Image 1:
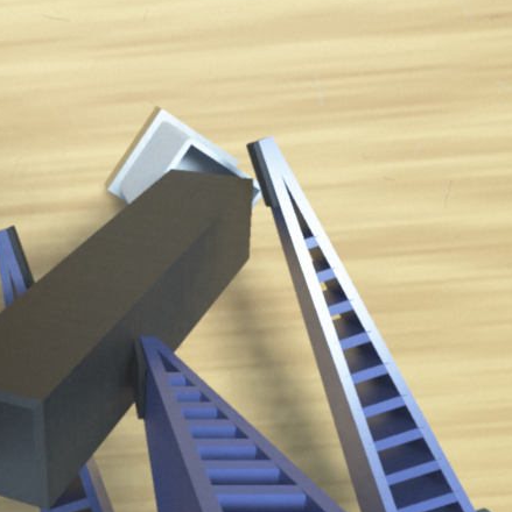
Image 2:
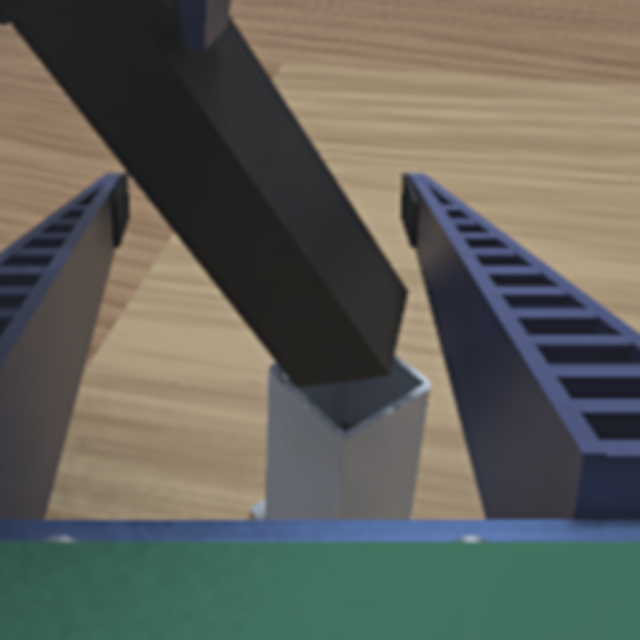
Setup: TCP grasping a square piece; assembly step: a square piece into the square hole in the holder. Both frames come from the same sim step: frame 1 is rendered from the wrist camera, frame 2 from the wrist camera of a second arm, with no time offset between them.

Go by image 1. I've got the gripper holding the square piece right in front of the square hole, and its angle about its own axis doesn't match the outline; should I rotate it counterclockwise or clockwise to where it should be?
Rotate it 33° clockwise.
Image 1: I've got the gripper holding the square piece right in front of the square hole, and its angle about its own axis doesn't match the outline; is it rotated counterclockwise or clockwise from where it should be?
It's rotated 33° counterclockwise from where it should be.
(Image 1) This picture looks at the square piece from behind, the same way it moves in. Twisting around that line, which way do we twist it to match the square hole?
Clockwise.
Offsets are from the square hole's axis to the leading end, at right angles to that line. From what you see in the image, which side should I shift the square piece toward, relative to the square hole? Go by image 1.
The left
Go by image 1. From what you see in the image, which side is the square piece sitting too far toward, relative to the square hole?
The right
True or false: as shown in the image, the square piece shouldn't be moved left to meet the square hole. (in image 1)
False
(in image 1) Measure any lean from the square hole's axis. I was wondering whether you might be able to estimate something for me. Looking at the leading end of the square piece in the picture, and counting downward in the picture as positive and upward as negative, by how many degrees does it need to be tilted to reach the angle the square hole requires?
+10°
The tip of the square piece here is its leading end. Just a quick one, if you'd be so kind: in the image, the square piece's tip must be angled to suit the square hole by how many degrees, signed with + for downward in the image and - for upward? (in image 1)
+10°
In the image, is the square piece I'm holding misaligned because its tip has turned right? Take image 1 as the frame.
Yes
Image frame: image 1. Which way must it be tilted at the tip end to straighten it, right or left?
left
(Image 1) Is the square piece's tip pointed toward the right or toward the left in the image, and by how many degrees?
Toward the right, 30°
